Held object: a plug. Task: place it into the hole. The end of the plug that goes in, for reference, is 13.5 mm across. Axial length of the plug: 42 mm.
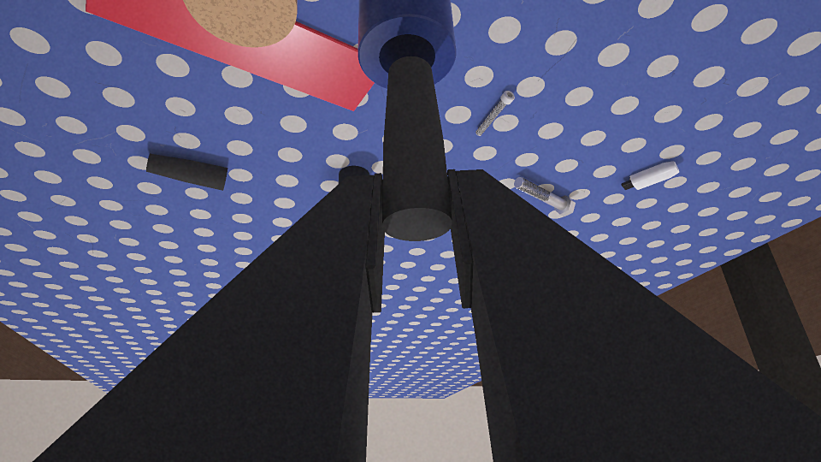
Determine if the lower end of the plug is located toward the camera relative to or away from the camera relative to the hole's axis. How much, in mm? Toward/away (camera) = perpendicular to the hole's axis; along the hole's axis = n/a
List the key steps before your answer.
Tip at x=410, y=73, hole at x=407, y=57
Gap along the axis ≈ 4.6 mm
Pushed straight in, it lands at x=409, y=59
Its miss has a component of 2.4 px away from the camera
Scale that way ≈ 3.15 px/mm
Offset = 2.4 / 3.15 = 0.8 mm
Answer: away, 0.8 mm
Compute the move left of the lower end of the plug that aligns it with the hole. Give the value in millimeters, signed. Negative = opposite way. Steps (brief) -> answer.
Tip at x=410, y=73, hole at x=407, y=57
Gap along the axis ≈ 4.6 mm
Pushed straight in, it lands at x=409, y=59
Its miss has a component of 2.2 px right
Scale that way ≈ 4.03 px/mm
Offset = 2.2 / 4.03 = 0.5 mm
Answer: 0.5
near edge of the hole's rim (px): x=406, y=34
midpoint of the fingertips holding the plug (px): x=415, y=191
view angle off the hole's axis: 42°
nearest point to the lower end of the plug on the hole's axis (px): x=407, y=71
